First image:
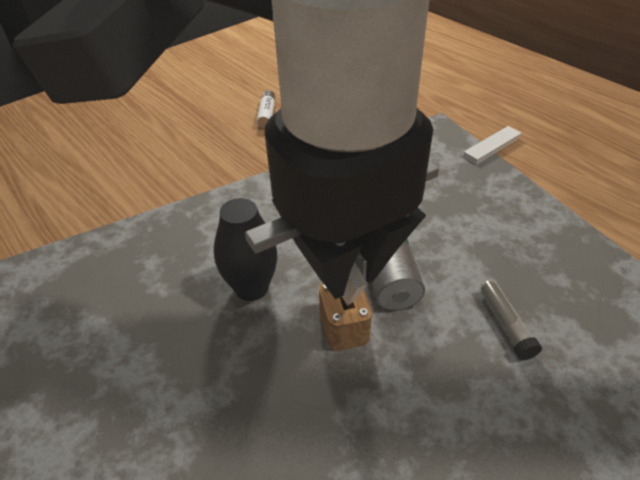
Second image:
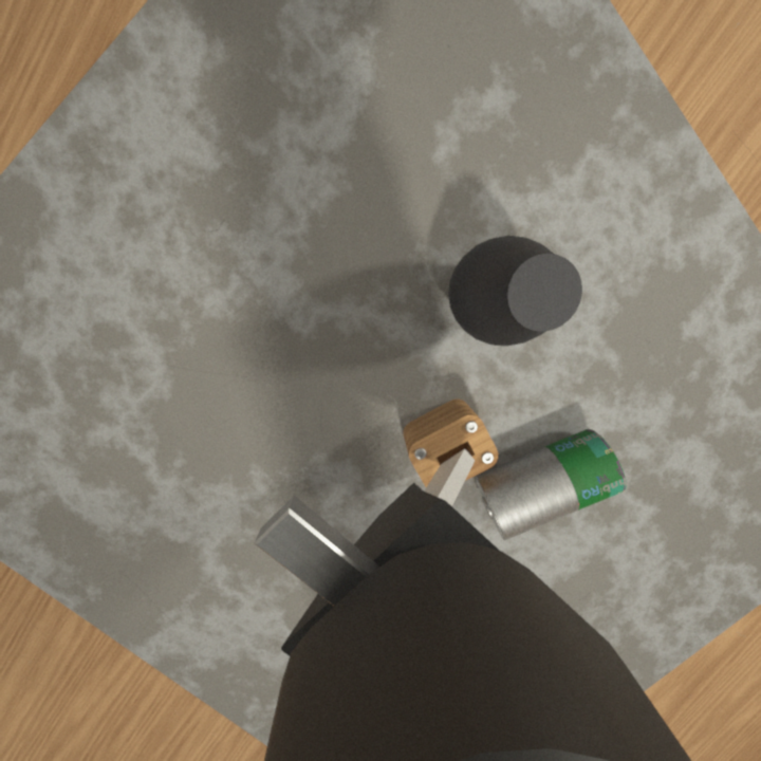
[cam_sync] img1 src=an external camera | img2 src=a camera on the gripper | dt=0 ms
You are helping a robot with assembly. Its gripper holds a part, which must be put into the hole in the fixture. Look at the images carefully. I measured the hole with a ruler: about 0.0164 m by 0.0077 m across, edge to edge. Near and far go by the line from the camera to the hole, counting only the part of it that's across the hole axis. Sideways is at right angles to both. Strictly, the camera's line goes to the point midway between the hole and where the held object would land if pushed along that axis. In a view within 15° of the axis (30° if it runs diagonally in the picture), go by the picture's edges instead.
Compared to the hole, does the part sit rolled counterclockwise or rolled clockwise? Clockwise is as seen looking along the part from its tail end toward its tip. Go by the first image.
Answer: Counterclockwise
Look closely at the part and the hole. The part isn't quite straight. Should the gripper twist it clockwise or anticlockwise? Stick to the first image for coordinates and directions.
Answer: clockwise
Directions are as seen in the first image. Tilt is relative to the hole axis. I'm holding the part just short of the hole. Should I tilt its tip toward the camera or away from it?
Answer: Toward the camera.
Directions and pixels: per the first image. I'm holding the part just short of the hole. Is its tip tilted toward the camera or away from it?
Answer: Away from the camera.
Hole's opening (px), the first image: (346, 298)
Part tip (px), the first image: (345, 292)
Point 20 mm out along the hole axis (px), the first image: (346, 278)
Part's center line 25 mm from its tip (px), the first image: (348, 285)
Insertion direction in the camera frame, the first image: [0.02, 0.71, 0.71]
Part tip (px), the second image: (457, 462)
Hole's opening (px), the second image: (455, 456)
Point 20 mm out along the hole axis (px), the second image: (466, 476)
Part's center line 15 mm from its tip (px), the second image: (446, 482)
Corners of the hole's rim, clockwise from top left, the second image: (435, 457), (467, 440), (475, 454), (442, 471)
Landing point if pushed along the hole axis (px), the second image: (453, 455)
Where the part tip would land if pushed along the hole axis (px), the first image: (345, 299)
